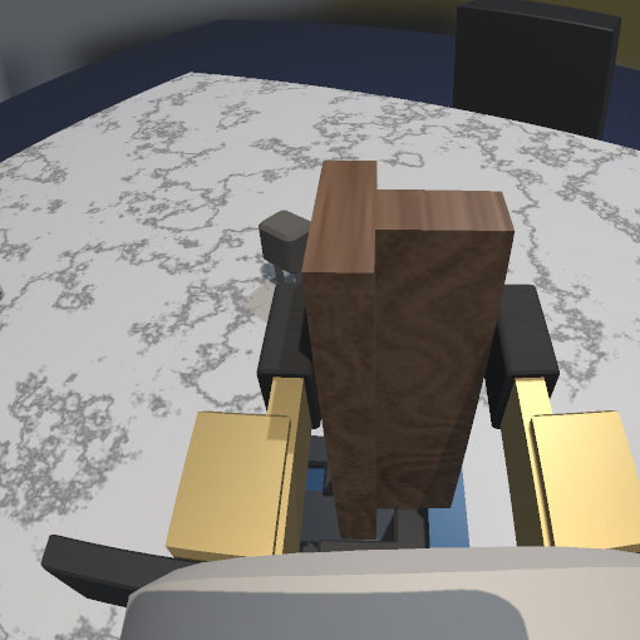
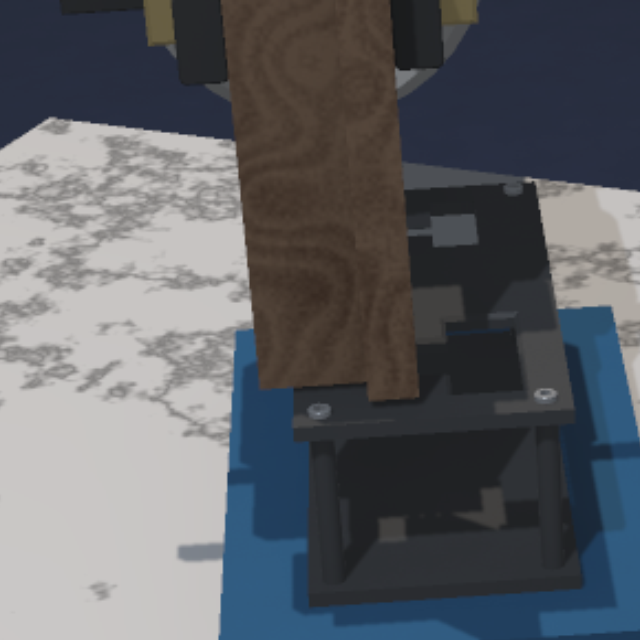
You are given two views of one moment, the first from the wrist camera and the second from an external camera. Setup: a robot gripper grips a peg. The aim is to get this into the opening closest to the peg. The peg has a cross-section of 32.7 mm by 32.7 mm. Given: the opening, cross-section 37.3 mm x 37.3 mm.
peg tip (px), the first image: (396, 491)
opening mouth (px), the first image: (332, 514)
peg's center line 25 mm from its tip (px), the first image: (399, 451)
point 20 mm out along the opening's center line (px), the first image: (326, 482)
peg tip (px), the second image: (338, 373)
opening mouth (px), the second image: (430, 355)
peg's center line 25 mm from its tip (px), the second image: (329, 259)
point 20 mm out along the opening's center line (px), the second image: (425, 268)
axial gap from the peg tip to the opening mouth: 1.1 mm
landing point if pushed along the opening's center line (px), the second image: (339, 378)
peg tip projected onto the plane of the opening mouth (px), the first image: (396, 493)
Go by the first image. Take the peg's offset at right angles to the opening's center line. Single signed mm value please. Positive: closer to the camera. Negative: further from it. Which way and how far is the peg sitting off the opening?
-6.5
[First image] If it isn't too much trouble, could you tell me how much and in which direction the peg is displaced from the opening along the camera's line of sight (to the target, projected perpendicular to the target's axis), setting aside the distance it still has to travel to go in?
6.5 mm away from the camera
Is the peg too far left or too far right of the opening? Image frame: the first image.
right
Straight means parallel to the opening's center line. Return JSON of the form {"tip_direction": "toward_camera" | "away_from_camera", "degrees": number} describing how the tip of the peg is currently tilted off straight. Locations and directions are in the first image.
{"tip_direction": "away_from_camera", "degrees": 4}
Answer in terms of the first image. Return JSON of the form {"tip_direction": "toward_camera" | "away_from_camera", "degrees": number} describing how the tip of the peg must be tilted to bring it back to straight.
{"tip_direction": "toward_camera", "degrees": 4}
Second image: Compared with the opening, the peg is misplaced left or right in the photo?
Left
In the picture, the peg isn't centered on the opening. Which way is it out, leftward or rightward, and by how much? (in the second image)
Leftward, 19.5 mm
